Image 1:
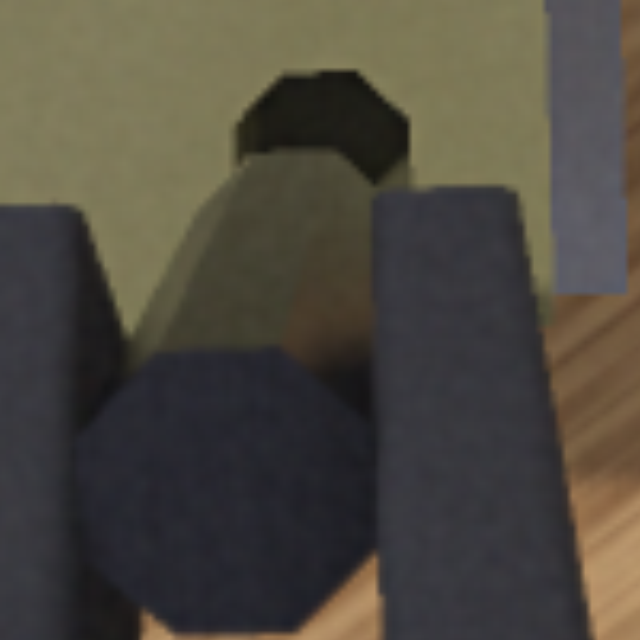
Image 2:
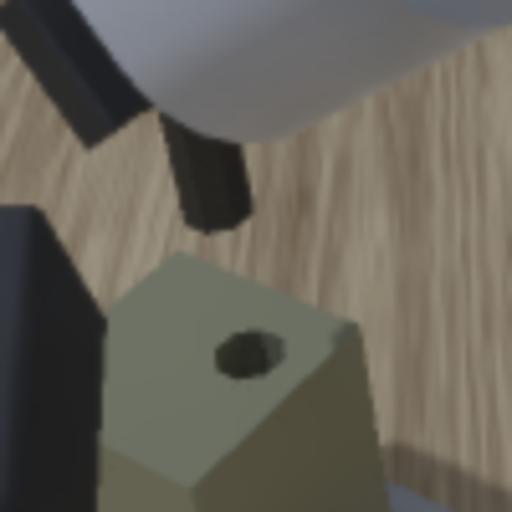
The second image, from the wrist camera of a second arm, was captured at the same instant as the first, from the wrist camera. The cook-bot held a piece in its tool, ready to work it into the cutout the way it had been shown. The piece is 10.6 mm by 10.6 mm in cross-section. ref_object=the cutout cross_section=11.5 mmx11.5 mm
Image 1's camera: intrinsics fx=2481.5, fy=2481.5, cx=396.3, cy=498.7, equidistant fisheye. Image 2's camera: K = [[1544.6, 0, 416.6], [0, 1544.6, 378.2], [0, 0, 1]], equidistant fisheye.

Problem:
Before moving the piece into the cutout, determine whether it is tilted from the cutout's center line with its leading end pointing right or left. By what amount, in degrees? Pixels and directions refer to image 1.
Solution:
0°

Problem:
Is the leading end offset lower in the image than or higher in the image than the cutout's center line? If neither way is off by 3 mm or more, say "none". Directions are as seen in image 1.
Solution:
none
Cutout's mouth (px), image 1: (322, 159)
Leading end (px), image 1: (297, 249)
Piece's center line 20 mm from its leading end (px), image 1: (273, 332)
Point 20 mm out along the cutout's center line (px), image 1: (306, 212)
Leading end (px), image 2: (218, 210)
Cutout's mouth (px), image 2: (249, 354)
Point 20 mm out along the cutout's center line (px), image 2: (227, 258)
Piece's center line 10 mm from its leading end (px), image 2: (206, 156)
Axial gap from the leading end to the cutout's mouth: 29.4 mm
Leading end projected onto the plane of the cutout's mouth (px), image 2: (251, 355)
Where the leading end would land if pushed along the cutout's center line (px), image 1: (322, 165)
